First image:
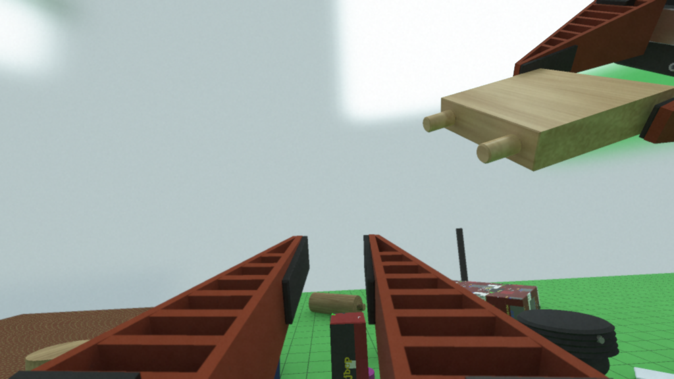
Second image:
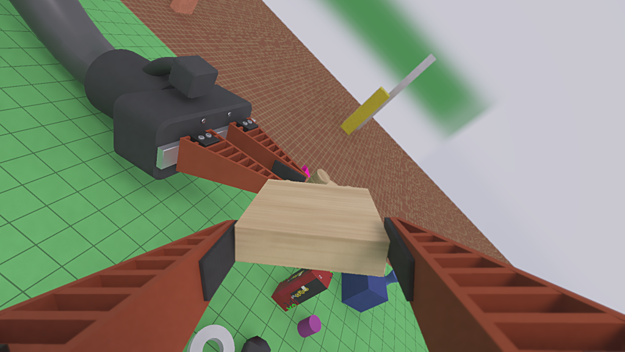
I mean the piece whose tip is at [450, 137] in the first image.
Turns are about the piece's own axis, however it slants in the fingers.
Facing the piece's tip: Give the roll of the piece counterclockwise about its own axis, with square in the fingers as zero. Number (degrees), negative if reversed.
7

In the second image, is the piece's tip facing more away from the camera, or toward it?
Away

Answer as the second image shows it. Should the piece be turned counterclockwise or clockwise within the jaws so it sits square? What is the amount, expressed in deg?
Counterclockwise, 7°

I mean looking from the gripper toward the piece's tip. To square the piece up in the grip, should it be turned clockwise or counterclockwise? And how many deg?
Counterclockwise, 7°

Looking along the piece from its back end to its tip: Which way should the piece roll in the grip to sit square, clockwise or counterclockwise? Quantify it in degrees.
Counterclockwise, 7°
